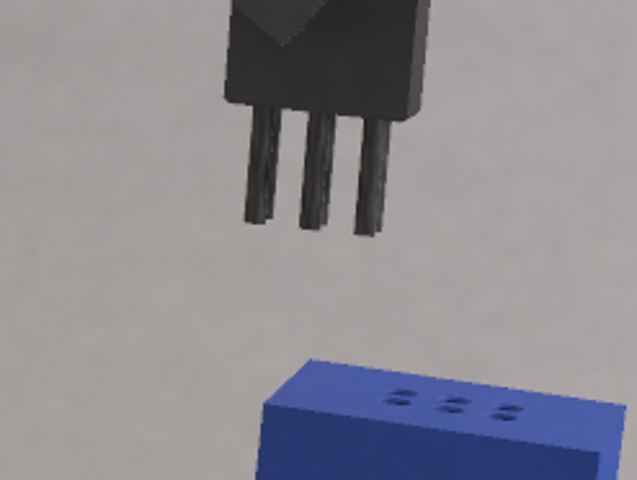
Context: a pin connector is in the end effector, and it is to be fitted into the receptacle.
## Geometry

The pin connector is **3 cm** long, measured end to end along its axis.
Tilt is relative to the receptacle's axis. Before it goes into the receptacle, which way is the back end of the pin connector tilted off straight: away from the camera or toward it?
The back end is tilted 2° away from the camera.
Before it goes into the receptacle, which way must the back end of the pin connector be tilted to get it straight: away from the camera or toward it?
The back end must be tilted 2° toward the camera.
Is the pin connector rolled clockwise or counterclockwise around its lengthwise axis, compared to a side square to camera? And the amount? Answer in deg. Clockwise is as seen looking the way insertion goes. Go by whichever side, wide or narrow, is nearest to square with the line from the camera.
Clockwise, 7°
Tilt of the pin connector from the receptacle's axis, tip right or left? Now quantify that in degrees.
Right, 1°
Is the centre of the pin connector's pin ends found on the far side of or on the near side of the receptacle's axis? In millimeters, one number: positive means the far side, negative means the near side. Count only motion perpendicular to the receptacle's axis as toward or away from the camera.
-5.5
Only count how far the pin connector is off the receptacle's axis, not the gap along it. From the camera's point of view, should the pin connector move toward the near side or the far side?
Toward the far side.
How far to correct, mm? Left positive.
-10.1 mm
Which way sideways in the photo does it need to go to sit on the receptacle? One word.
right
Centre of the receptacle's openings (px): (450, 404)
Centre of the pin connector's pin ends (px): (313, 226)
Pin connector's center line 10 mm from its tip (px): (326, 67)
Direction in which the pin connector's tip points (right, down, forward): [-0.11, 0.97, 0.23]
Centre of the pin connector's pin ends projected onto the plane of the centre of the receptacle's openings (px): (294, 400)
